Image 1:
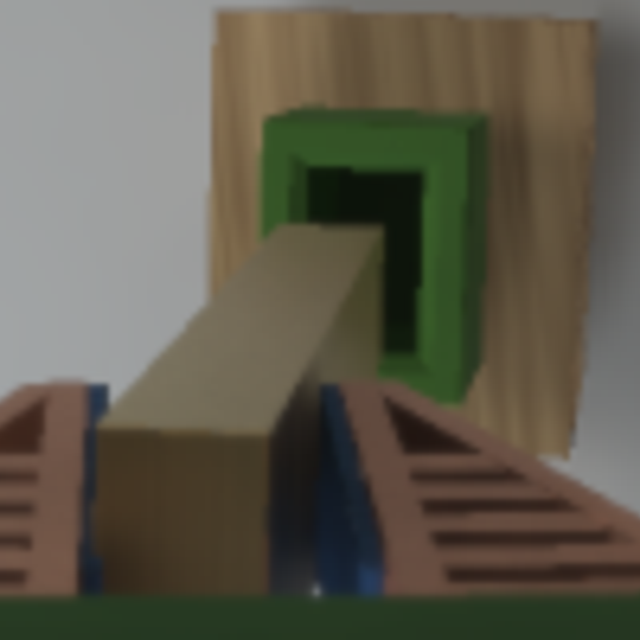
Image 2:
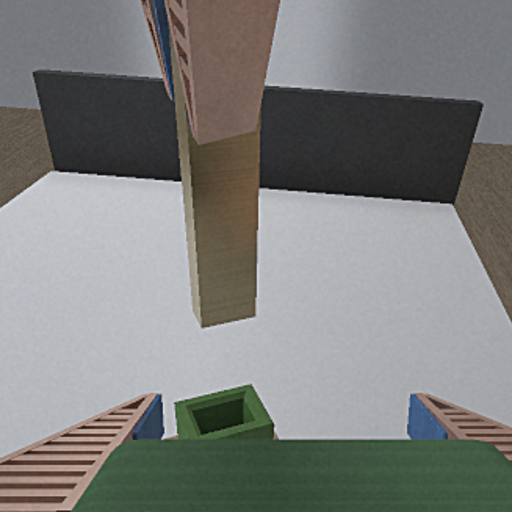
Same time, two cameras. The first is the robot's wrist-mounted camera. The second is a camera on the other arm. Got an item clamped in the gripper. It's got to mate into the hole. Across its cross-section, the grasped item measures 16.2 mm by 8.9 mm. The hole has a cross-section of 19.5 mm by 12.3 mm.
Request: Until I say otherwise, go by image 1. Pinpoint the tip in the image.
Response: (329, 319)

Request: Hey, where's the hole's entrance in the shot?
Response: (361, 263)

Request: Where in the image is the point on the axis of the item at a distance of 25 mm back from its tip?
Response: (297, 374)

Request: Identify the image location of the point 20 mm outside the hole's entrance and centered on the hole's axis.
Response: (336, 286)

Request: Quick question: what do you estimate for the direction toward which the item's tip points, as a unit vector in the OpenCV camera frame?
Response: [0.18, -0.14, 0.97]

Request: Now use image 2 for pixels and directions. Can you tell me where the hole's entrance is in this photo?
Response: (223, 412)

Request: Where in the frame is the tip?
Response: (224, 313)

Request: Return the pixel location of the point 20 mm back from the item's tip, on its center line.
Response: (222, 252)

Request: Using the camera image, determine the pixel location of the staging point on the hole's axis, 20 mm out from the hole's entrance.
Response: (222, 368)

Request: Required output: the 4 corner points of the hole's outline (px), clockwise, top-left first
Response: (191, 407), (243, 394), (256, 417), (201, 431)

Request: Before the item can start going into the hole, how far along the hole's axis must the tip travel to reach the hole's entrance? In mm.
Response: 42 mm

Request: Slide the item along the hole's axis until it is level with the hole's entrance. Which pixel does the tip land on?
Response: (225, 417)

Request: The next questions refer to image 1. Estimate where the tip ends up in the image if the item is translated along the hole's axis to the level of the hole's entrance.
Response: (384, 264)

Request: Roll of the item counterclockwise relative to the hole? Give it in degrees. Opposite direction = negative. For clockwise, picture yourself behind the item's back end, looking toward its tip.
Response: 0

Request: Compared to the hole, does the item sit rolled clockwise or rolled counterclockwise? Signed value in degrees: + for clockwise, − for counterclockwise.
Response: 0

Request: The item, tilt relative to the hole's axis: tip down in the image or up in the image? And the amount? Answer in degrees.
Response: 2 degrees up

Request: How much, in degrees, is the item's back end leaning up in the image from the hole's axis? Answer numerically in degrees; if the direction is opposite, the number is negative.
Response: -2

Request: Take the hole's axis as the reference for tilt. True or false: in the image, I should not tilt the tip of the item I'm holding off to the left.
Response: True

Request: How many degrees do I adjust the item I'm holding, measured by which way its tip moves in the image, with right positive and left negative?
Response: 2°
